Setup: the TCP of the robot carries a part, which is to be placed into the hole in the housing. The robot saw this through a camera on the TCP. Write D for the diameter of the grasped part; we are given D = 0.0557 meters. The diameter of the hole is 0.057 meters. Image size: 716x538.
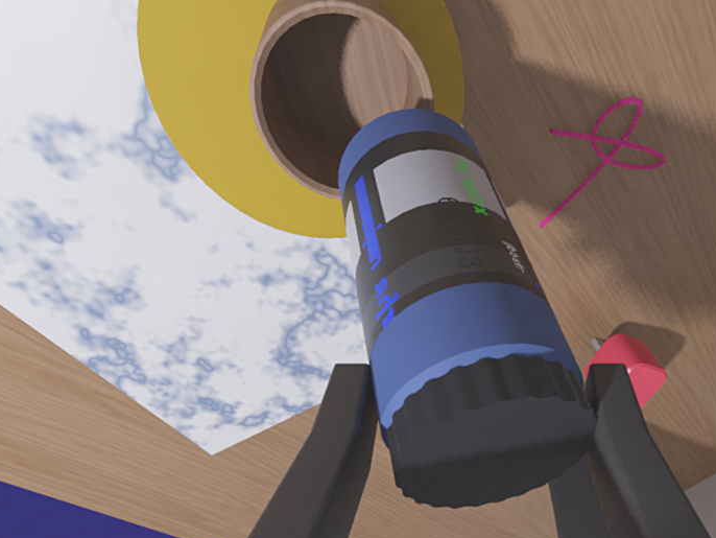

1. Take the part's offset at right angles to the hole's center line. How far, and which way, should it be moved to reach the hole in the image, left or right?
16.6 mm left
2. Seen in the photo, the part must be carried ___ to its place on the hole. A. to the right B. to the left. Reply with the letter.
B
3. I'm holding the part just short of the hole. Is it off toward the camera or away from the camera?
It's off away from the camera.
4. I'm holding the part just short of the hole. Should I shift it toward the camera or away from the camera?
I should shift it toward the camera.
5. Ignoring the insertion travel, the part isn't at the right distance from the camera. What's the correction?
Bring it closer to the camera.
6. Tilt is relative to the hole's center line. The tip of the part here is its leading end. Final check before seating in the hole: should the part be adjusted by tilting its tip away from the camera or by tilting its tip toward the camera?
It should be adjusted by tilting its tip 10° away from the camera.
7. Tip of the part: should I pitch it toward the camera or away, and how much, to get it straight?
Away, 10°
